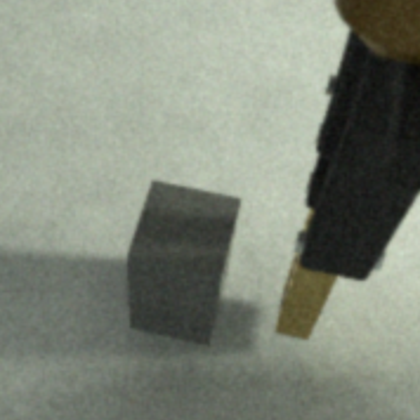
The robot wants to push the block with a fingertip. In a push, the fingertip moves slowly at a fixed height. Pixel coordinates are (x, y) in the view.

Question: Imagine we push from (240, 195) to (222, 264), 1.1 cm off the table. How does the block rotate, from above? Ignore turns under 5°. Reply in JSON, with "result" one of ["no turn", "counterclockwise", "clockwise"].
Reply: {"result": "clockwise"}
